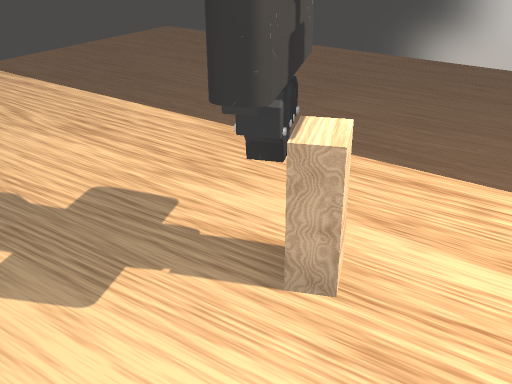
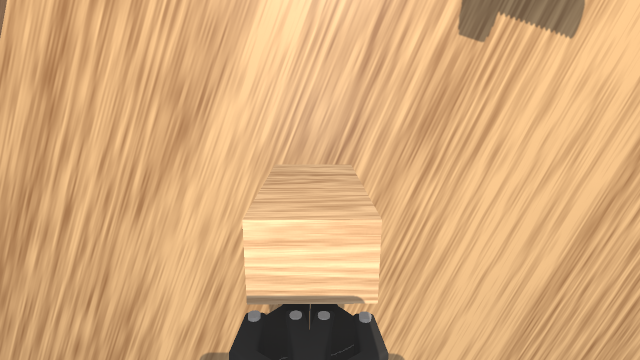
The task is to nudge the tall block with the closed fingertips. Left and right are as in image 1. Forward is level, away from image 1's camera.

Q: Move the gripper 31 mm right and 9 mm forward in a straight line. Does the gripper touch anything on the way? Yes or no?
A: Yes
